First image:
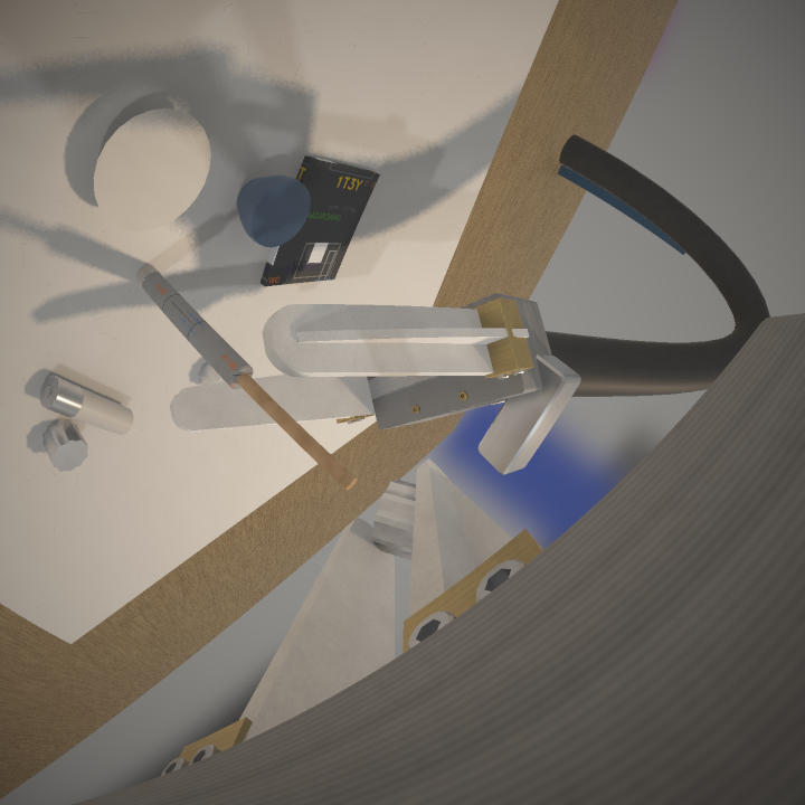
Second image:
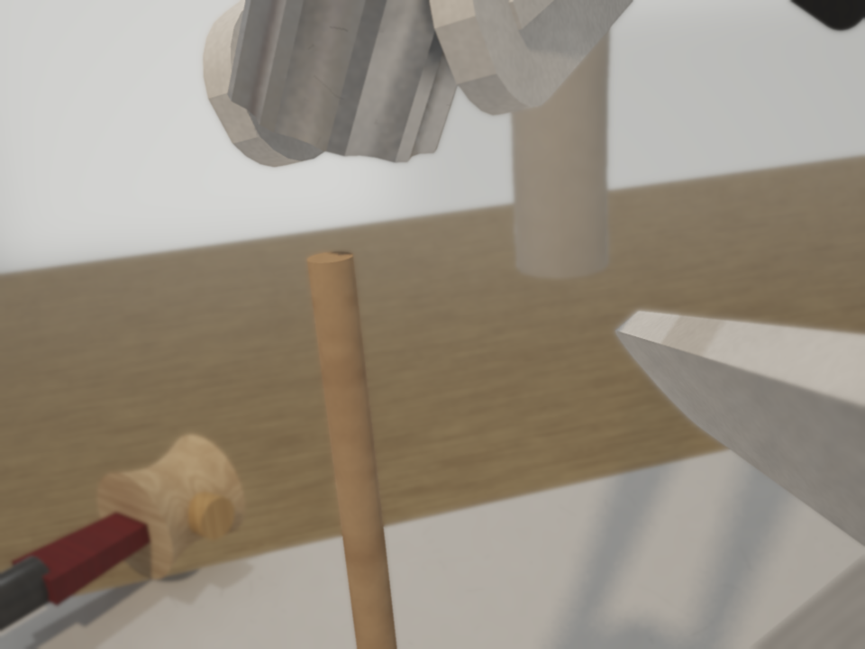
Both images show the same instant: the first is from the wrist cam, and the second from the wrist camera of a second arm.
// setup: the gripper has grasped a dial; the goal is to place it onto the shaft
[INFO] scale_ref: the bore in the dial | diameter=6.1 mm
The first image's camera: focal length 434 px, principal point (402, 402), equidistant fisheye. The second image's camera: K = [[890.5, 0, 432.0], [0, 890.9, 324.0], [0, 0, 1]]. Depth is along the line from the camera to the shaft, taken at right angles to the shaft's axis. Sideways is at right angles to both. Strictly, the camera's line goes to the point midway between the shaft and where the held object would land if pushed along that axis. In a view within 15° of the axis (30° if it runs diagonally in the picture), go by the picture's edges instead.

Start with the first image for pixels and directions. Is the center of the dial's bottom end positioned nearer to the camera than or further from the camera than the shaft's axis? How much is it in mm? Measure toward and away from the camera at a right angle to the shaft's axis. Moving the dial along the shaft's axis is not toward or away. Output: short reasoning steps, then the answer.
The first image: leading end at (385, 513), shaft at (351, 484)
The second image: leading end at (335, 113), shaft at (330, 256)
Let g be the gap along the axis, d the offset away from the first image's camera, and s the offset downward in the first image
s ≈ -0.3 mm
In the first image it looks 15.6 mm out along the axis: 0.97 g + 0.24 d = 15.6
In the second image it looks 2.6 mm across the axis (right is positive): -0.78 d - 0.62 s = 2.6
Solving: g = 16.8 mm, d = -3.1 mm
Answer: nearer, 3.1 mm
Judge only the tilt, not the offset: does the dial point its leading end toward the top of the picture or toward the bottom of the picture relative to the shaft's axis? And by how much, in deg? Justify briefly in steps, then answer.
Leading end at (385, 513)
10 mm back along its center line: (412, 521)
If it were straight, that would be at (407, 532)
The difference has a component of 12.1 px toward the top of the picture
At about 2.91 px/mm, that's 12.1 / 2.91 = 4.2 mm
Its rear end leans asin(4.2 / 10) = 25° that way, so its leading end points toward the bottom of the picture
Answer: down, 25°
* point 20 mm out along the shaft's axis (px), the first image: (392, 521)
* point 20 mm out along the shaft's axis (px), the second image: (309, 88)
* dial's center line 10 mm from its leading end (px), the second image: (356, 31)
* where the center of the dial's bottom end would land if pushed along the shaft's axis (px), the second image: (350, 251)
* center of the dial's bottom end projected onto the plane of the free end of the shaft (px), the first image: (350, 482)
